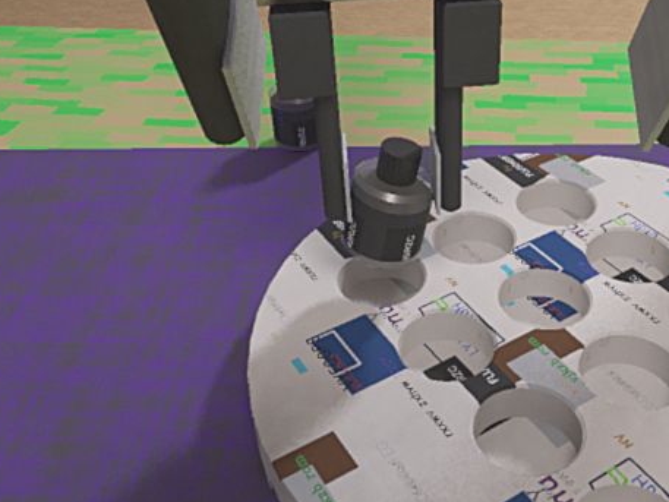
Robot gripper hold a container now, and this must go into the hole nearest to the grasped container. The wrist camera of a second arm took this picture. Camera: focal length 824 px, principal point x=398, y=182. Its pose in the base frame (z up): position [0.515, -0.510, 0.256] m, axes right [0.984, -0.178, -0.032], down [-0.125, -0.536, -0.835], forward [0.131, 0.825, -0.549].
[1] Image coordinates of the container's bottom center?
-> x=380, y=247
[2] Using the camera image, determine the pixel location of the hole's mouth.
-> x=380, y=275
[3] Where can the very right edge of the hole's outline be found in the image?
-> x=424, y=273
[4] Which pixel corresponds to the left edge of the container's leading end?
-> x=346, y=243
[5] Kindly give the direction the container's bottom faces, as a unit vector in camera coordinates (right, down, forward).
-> [-0.19, 0.83, 0.52]
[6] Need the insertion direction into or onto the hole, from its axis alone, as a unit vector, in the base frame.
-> [0.00, 0.00, -1.00]
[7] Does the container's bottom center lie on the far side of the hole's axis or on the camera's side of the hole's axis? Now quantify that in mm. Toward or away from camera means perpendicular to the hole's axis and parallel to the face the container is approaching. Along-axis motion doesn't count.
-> camera's side, 6 mm
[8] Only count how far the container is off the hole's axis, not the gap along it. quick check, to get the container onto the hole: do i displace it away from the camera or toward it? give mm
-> away from the camera, 6 mm
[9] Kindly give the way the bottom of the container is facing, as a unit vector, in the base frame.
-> [-0.22, 0.02, -0.98]
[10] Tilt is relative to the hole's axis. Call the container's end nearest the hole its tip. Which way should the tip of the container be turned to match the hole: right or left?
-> Right
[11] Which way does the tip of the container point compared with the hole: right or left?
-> Left
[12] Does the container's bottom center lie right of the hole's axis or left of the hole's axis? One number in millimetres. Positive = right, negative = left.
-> 0
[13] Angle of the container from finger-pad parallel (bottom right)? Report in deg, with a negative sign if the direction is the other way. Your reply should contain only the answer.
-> -13
